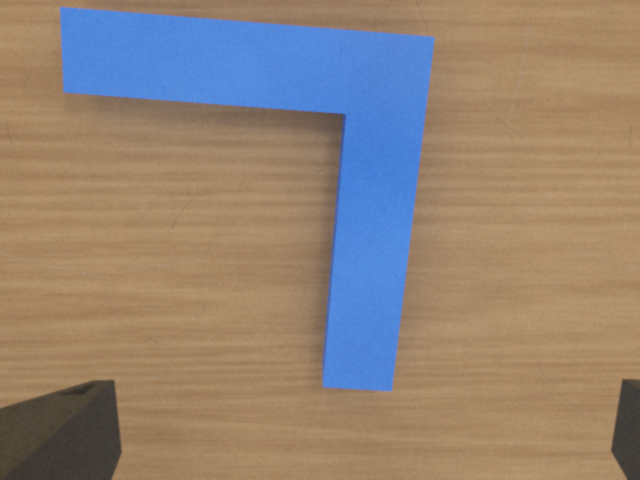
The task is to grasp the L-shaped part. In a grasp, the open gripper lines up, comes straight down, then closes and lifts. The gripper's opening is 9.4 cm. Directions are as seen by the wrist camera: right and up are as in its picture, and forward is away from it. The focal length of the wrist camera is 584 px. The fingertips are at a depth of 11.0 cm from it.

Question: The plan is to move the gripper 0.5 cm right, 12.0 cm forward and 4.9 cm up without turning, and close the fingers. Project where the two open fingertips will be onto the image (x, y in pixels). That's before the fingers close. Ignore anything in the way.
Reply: (237, 199) and (476, 199)

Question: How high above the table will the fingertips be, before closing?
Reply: 1.1 cm

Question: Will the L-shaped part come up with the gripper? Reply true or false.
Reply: true

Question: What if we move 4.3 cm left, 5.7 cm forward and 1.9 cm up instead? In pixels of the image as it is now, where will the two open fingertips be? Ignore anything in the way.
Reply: (36, 290) and (365, 290)
